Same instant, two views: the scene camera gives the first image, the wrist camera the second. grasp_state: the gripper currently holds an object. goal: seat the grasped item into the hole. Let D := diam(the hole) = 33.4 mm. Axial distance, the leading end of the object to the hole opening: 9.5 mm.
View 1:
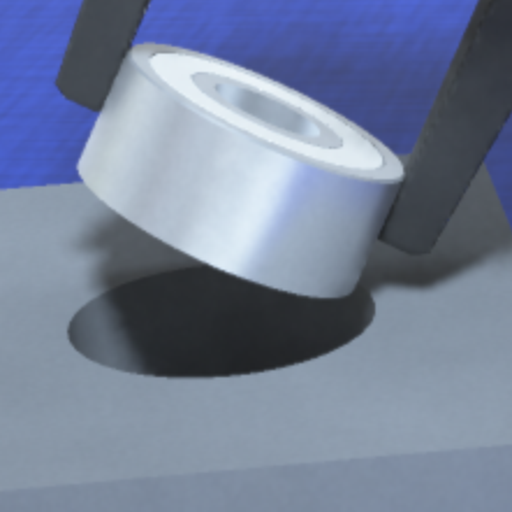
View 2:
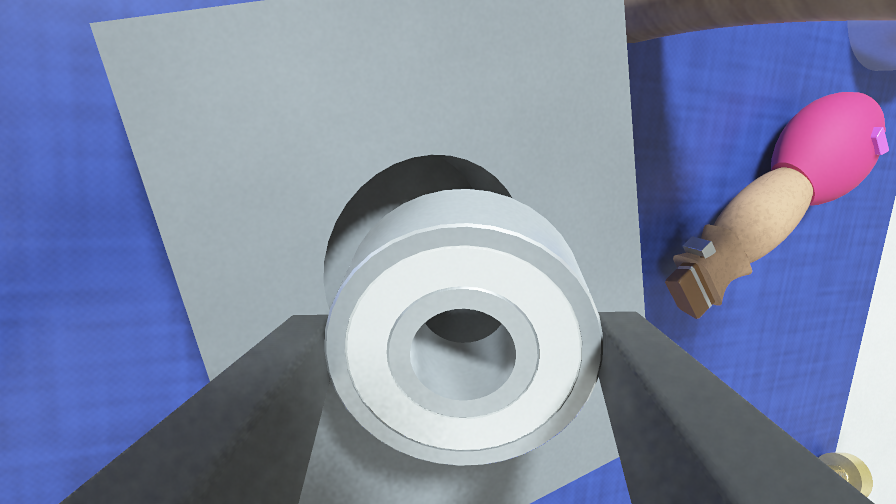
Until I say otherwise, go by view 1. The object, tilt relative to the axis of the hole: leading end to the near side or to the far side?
Near side
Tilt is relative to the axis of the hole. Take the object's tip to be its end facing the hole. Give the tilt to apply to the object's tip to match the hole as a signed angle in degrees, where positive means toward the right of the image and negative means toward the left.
+28°
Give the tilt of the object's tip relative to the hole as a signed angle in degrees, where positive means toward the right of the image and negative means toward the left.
-28°
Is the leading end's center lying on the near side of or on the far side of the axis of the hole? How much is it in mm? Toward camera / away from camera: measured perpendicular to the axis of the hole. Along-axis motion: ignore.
Far side, 2.9 mm
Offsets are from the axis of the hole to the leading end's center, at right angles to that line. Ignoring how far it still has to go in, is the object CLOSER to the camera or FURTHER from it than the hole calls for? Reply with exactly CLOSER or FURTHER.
FURTHER
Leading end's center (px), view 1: (216, 223)
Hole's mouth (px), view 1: (221, 317)
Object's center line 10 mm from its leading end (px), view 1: (253, 140)
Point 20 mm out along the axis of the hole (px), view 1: (207, 139)
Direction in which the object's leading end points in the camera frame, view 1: [-0.40, 0.91, 0.10]
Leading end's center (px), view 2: (463, 303)
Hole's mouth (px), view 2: (432, 266)
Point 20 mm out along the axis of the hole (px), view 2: (500, 306)
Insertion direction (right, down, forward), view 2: [-0.44, -0.22, 0.87]
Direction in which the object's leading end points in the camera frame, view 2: [0.03, -0.37, 0.93]
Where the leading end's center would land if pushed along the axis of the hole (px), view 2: (434, 284)
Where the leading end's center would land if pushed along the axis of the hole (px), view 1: (223, 307)
